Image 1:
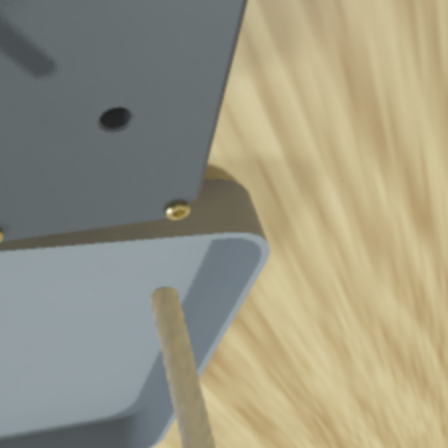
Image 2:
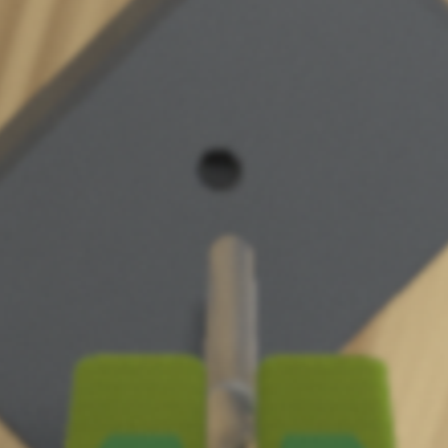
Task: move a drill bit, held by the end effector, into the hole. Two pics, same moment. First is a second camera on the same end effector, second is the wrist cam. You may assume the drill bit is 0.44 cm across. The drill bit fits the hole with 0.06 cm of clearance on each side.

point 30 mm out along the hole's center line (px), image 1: (154, 261)

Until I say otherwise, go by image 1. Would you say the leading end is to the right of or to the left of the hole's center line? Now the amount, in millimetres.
0 mm

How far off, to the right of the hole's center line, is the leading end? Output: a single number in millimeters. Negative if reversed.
0
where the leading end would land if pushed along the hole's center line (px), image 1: (120, 131)
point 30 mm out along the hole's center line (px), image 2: (214, 269)
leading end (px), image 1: (163, 292)

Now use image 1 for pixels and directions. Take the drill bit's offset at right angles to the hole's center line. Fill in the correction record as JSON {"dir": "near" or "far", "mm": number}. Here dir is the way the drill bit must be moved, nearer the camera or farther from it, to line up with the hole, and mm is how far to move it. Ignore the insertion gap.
{"dir": "near", "mm": 4}

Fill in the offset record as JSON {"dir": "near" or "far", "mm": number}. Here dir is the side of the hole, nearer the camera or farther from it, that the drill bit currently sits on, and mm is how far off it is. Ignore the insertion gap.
{"dir": "far", "mm": 4}
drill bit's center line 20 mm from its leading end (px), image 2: (231, 359)

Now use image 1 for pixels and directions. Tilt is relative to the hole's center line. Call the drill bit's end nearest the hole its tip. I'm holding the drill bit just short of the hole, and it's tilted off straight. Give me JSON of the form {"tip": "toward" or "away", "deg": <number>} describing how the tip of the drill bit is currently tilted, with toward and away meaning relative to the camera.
{"tip": "away", "deg": 2.4}
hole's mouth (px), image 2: (218, 171)
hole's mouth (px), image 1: (116, 119)
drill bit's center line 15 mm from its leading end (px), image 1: (184, 382)
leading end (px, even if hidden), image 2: (231, 254)
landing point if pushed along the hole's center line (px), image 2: (231, 147)

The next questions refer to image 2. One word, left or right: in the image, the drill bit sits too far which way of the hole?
right

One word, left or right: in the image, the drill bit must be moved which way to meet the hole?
left
